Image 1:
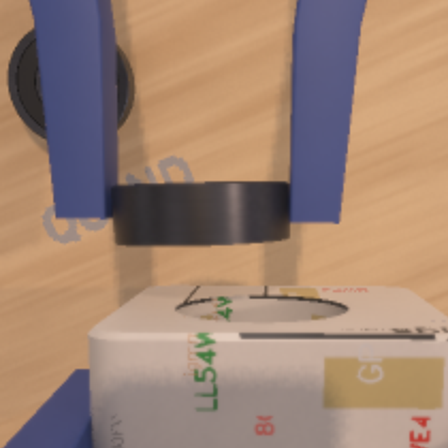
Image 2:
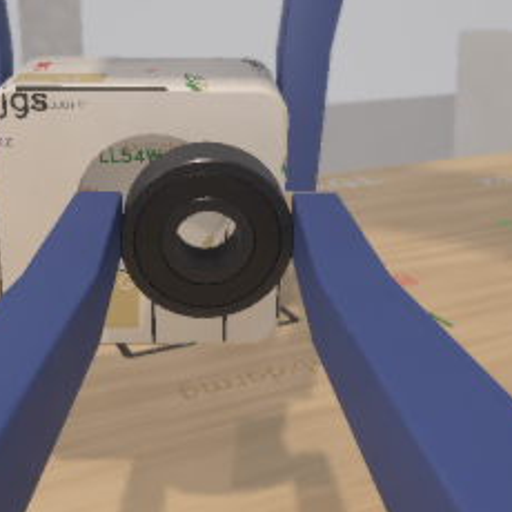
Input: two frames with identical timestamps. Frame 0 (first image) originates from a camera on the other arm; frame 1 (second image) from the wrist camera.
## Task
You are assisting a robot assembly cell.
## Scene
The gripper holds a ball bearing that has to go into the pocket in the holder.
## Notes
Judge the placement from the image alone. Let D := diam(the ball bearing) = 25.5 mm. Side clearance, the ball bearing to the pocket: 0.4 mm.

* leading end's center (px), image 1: (203, 240)
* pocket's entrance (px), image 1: (262, 307)
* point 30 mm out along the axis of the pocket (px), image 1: (262, 103)
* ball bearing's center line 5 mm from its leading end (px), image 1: (201, 205)
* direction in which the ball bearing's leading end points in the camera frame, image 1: [0.02, 0.98, 0.17]
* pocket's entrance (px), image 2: (153, 208)
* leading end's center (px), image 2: (205, 219)
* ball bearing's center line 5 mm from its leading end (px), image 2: (206, 233)
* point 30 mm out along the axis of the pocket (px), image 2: (141, 296)
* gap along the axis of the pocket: 10.4 mm
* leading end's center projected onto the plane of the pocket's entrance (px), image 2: (204, 194)
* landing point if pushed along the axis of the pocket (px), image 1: (204, 309)
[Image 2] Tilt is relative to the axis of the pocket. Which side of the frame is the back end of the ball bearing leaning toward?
Right
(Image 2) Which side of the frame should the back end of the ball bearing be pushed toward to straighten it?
Left
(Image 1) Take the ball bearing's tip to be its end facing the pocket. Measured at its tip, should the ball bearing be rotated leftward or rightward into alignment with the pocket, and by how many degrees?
Leftward, 2°
